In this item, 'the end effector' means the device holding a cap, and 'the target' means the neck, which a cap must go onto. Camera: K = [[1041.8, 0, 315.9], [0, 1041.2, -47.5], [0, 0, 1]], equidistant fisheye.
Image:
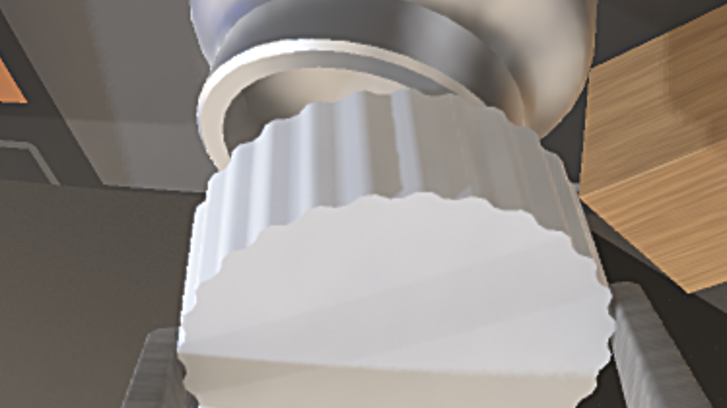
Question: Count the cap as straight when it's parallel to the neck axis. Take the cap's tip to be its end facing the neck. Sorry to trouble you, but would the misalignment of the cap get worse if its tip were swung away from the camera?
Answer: Yes
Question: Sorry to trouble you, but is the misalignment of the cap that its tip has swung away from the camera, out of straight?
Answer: Yes
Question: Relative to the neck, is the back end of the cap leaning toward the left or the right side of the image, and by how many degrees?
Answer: Toward the right side, 11.9 degrees
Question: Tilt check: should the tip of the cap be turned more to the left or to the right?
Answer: right
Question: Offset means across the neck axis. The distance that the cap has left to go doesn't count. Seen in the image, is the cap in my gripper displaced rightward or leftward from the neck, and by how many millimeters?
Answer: Rightward, 8 mm
